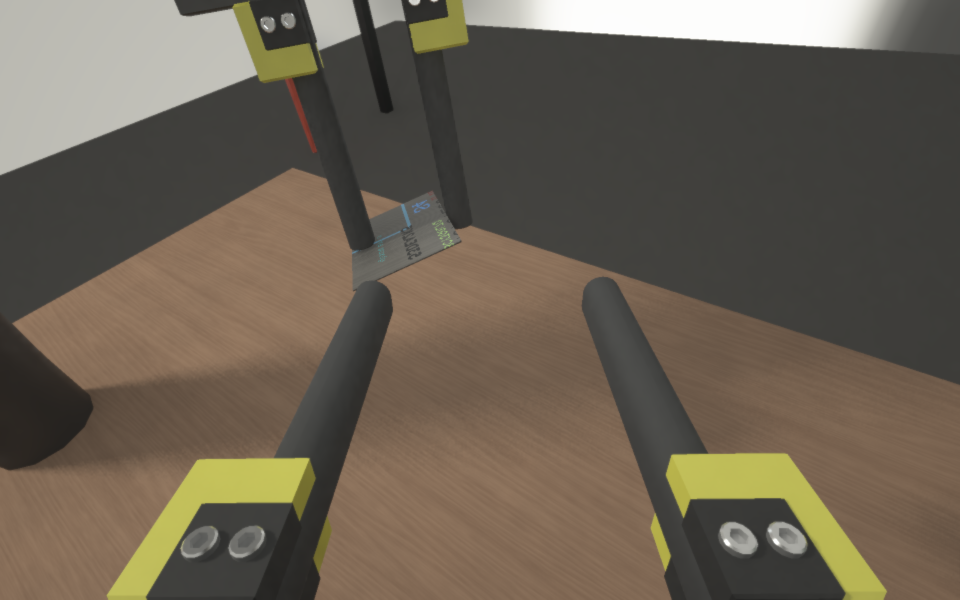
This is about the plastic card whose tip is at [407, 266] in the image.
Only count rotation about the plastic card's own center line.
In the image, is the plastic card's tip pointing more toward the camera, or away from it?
Toward
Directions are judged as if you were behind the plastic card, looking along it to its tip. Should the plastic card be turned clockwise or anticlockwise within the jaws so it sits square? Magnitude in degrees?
Anticlockwise, 11 degrees
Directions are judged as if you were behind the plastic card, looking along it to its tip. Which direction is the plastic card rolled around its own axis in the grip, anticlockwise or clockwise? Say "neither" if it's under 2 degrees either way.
Clockwise
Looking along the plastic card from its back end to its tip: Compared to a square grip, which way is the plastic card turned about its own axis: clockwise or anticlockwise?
Clockwise
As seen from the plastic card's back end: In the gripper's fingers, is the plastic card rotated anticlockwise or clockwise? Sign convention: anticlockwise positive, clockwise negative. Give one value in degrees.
-11
